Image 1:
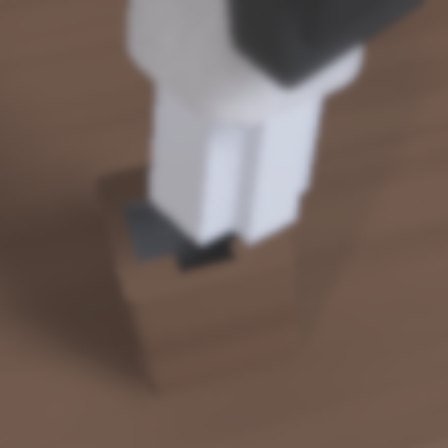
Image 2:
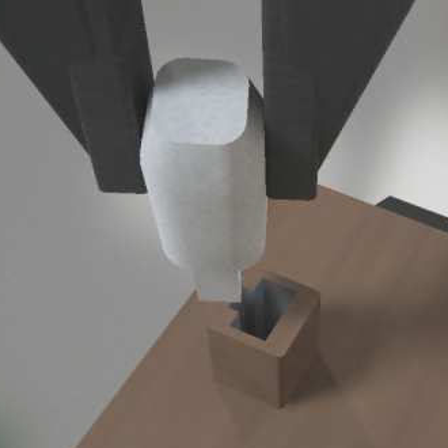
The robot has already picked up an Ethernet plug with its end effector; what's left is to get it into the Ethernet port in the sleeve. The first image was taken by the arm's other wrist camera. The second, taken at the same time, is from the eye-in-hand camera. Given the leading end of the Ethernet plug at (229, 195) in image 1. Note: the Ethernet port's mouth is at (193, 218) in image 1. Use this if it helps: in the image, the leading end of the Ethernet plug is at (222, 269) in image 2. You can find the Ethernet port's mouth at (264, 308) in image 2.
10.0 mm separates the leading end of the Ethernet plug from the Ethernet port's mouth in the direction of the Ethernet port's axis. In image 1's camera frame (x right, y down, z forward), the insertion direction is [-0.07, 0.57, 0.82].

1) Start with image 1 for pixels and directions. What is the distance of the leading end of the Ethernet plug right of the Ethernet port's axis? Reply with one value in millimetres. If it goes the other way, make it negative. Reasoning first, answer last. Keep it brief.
Leading end at (229, 195), Ethernet port at (193, 218)
Gap along the axis ≈ 10.0 mm
Pushed straight in, it lands at (237, 261)
Its miss has a component of 37.2 px right
Scale that way ≈ 11.07 px/mm
Offset = 37.2 / 11.07 = 3.4 mm
Answer: 3.4

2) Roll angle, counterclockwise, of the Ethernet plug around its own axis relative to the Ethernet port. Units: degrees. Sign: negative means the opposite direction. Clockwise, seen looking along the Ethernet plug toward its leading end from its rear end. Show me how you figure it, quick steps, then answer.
Across its leading end, its midline runs from (174, 223) to (280, 170)
Matched to the Ethernet port, that would run from (161, 203) to (294, 188)
So it's rolled about 26° counterclockwise
Answer: 26

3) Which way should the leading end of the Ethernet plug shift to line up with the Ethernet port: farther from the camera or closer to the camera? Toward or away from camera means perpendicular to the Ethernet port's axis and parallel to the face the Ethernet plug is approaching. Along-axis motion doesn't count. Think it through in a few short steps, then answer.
Image 1: leading end at (229, 195), Ethernet port at (193, 218)
Image 2: leading end at (222, 269), Ethernet port at (264, 308)
Let g be the gap along the axis, d the offset away from image 1's camera, and s the offset to the right in image 1
s ≈ 3.4 mm
In image 1 it looks 1.4 mm out along the axis: 0.59 g + 0.81 d - 0.02 s = 1.4
In image 2 it looks 6.5 mm out along the axis: 0.6 g - 0.48 d - 0.64 s = 6.5
Solving: g = 10.1 mm, d = -5.5 mm
Answer: Farther

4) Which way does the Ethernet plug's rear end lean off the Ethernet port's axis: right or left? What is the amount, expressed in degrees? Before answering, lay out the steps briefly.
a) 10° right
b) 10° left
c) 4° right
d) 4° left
Leading end at (229, 195)
10 mm back along its center line: (239, 106)
If it were straight, that would be at (219, 120)
The difference has a component of 22.4 px right
At about 12.65 px/mm, that's 22.4 / 12.65 = 1.8 mm
Its rear end leans asin(1.8 / 10) = 10° that way, so its leading end points left
Answer: a

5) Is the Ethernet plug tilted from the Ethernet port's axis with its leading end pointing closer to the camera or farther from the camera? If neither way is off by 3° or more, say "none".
Closer

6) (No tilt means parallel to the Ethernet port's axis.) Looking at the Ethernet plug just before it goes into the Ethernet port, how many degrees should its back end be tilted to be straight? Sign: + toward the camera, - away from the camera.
+8°
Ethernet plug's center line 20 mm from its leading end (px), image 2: (213, 204)
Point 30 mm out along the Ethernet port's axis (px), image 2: (259, 180)
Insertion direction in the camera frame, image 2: [-0.07, 0.58, 0.81]
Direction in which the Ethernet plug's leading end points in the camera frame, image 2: [-0.10, 0.38, 0.92]
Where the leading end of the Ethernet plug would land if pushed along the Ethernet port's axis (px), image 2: (226, 306)

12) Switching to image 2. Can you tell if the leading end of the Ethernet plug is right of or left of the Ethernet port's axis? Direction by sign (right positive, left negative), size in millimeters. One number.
-6.4

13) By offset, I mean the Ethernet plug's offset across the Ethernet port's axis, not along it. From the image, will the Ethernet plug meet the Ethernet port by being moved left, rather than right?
No
